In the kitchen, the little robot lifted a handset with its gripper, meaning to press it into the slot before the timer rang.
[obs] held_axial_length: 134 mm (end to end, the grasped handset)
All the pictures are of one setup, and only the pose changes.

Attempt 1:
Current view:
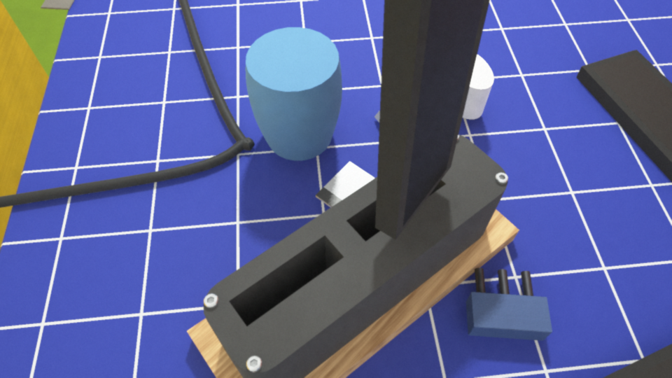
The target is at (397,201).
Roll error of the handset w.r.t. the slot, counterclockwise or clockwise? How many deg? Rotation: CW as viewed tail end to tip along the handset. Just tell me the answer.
counterclockwise, 15°
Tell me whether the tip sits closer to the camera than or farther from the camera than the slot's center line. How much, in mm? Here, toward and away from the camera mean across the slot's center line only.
closer, 2 mm
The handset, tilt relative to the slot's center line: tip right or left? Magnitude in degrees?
right, 3°
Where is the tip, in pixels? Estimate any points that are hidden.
(414,198)
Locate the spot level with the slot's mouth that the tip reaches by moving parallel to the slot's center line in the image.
(411,209)
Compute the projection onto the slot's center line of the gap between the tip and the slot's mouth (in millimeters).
9 mm

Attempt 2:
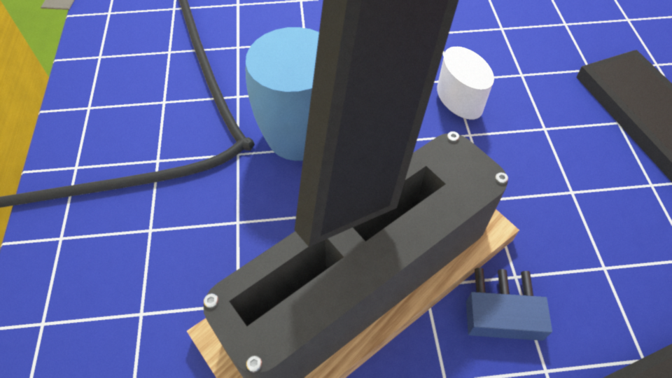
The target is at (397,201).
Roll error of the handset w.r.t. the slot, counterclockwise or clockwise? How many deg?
clockwise, 3°
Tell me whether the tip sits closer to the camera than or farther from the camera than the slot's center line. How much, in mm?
closer, 22 mm
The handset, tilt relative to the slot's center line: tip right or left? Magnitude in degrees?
left, 6°
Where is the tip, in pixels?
(347,221)
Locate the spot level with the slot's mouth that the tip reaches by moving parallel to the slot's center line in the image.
(346,238)
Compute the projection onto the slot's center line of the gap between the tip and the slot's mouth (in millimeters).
15 mm

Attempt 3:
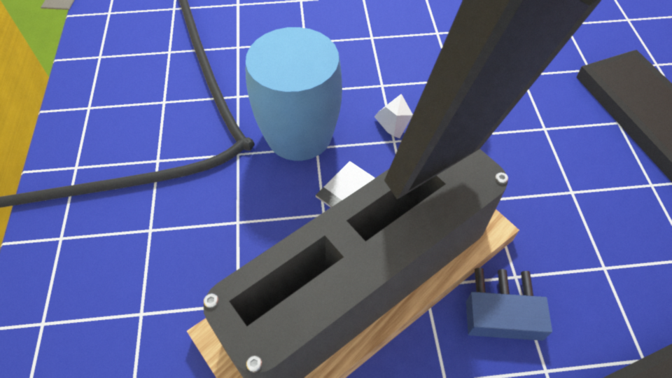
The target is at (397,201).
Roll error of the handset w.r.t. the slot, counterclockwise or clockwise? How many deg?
clockwise, 5°
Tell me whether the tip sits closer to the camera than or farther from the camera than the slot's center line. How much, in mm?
farther, 14 mm
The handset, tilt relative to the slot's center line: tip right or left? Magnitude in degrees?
left, 7°
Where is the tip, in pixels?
(432,165)
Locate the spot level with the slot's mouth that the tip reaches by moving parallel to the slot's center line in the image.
(427,182)
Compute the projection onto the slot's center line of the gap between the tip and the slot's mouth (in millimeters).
13 mm

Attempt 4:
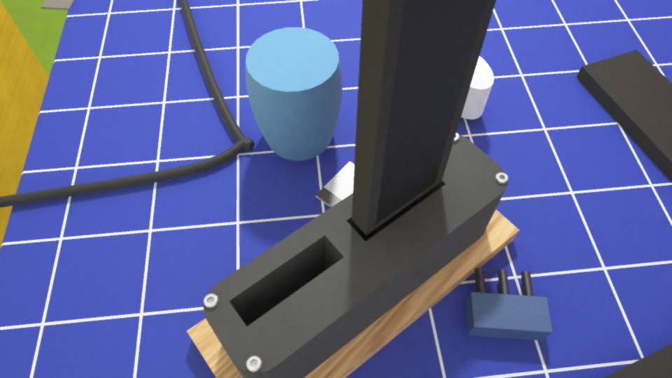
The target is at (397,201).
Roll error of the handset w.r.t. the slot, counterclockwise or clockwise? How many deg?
0°
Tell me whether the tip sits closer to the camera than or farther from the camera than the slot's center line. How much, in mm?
0 mm
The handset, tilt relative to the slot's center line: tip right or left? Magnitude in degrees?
0°
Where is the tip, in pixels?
(397,201)
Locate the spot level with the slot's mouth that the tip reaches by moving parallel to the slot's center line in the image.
(397,201)
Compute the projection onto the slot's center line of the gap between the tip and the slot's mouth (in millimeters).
0 mm

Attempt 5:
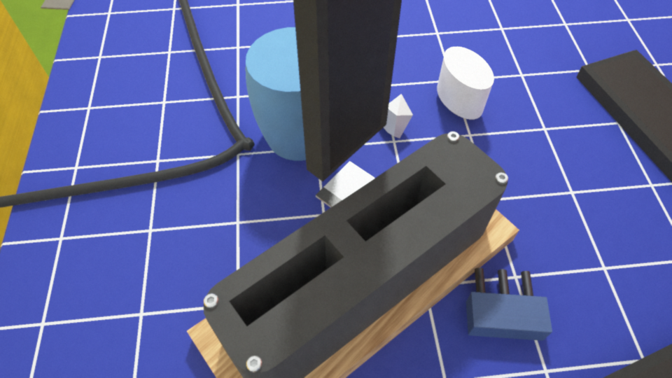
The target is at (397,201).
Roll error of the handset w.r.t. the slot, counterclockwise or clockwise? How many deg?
counterclockwise, 10°
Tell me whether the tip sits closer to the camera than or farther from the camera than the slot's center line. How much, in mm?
farther, 24 mm
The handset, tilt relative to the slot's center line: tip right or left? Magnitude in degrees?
0°
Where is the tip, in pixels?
(347,148)
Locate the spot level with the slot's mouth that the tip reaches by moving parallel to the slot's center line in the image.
(347,155)
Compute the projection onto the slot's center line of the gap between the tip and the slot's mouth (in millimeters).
5 mm

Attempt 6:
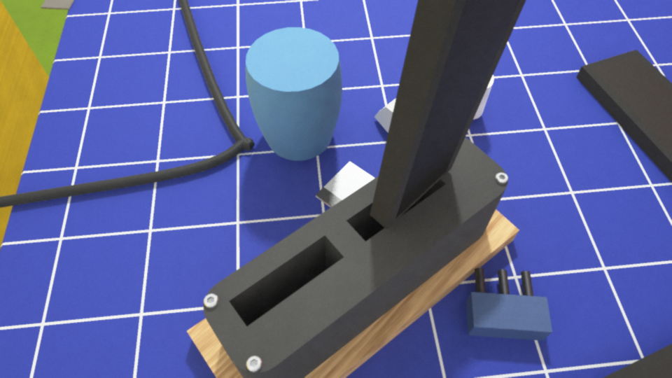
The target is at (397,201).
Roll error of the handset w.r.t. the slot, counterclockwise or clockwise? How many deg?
counterclockwise, 7°
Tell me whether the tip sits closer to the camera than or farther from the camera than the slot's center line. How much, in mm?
farther, 6 mm
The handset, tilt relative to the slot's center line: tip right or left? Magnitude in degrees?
left, 3°
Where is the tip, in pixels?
(411,192)
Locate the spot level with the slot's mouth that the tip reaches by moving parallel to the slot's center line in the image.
(411,193)
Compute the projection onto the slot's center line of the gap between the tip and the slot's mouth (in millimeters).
1 mm
